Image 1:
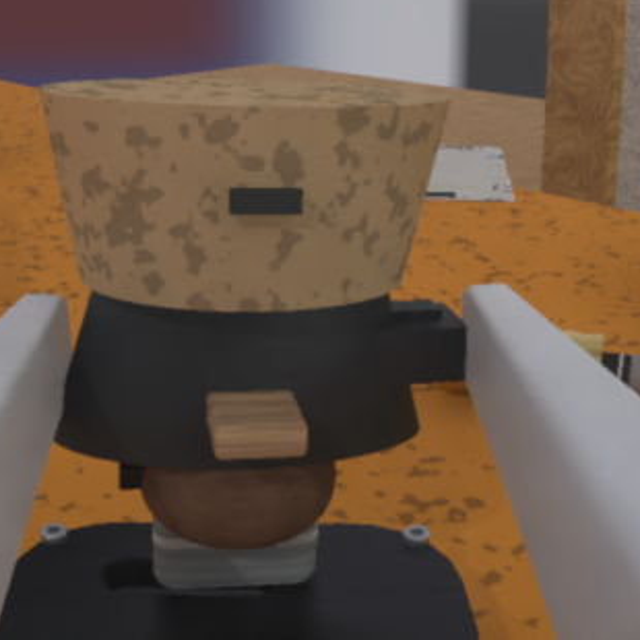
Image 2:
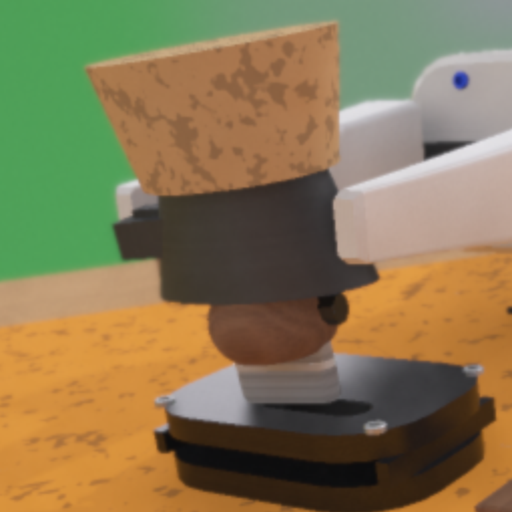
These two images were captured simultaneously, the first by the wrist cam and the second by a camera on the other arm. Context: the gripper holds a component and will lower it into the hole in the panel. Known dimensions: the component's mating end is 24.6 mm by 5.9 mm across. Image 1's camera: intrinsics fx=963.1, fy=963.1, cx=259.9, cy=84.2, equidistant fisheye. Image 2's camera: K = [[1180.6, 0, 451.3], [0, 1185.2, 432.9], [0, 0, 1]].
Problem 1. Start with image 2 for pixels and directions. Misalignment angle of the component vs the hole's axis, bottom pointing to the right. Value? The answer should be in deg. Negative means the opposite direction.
3.9
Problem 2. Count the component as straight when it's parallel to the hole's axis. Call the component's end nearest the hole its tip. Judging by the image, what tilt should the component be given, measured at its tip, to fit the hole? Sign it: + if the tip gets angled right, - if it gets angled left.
-3.9°
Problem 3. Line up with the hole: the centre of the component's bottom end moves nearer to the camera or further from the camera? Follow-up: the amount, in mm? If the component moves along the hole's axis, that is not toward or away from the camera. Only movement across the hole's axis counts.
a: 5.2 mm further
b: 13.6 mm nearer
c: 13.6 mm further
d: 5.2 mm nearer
d
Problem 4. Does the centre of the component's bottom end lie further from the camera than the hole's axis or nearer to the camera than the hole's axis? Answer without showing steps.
Further
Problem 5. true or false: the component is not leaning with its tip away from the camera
false
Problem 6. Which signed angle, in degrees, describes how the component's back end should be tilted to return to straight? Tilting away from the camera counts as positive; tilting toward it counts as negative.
+1.6°
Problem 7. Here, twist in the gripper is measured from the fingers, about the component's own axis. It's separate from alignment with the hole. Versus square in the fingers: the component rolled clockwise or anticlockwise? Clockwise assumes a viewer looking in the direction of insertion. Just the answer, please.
Anticlockwise
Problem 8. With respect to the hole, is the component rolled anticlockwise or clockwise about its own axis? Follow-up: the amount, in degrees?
8.1 degrees anticlockwise
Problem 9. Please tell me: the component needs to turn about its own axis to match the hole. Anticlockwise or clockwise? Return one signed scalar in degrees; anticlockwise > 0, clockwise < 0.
-8.1
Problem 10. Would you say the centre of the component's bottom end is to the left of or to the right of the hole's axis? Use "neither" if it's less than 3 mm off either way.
Left
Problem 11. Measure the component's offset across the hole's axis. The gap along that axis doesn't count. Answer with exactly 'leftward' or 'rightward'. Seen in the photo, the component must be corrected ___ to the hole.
rightward
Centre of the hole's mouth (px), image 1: (188, 576)
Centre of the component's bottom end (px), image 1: (234, 576)
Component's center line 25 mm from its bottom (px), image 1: (238, 433)
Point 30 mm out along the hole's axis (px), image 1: (181, 410)
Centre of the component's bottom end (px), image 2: (292, 397)
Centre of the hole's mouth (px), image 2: (316, 404)
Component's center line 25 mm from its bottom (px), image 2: (266, 287)
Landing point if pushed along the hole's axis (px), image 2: (293, 401)
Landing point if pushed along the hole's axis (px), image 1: (234, 579)
